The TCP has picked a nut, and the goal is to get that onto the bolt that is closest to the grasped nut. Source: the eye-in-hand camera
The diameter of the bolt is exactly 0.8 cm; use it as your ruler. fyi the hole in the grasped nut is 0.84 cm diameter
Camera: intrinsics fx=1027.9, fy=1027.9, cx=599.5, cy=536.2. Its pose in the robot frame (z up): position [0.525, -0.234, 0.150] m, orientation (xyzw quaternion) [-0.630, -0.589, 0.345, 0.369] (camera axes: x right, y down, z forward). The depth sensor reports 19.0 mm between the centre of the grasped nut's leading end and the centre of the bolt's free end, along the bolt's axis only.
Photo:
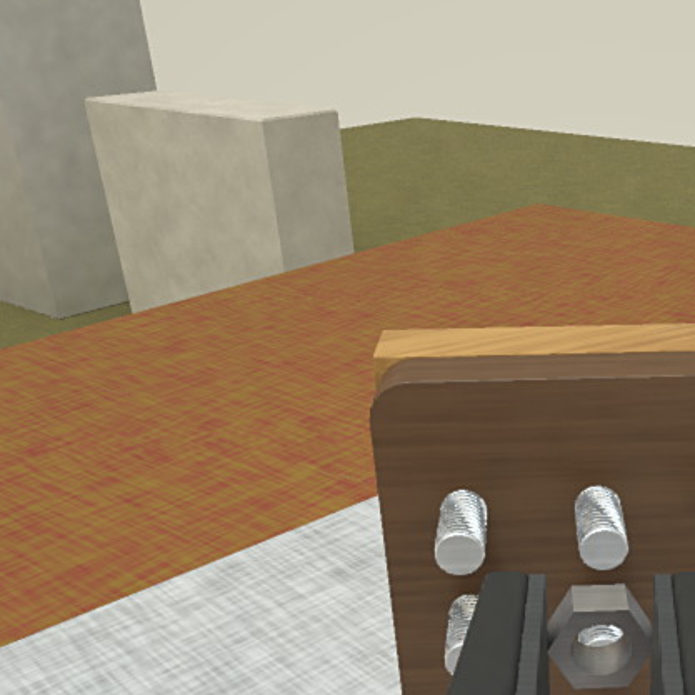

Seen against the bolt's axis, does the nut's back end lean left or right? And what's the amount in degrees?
0°
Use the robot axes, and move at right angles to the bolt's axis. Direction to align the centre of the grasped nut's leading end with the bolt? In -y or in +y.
+y
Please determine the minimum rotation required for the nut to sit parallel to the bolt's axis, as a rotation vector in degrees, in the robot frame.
[0, 0, 0]
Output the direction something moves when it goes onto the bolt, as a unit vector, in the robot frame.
[-1.00, 0.00, 0.00]
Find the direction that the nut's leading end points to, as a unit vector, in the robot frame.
[-1.00, 0.00, 0.00]
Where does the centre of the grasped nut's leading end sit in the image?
x=598, y=622
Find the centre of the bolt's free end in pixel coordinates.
x=603, y=550
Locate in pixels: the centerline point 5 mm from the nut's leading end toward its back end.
x=600, y=642
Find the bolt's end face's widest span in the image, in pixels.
48
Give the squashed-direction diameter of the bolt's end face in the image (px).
42
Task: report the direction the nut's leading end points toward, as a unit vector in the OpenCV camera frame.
[-0.07, -0.49, 0.87]
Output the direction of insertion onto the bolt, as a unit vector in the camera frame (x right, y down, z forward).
[-0.07, -0.49, 0.87]
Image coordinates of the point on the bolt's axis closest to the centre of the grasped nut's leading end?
x=613, y=617
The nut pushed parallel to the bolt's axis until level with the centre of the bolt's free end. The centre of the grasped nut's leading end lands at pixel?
x=590, y=554
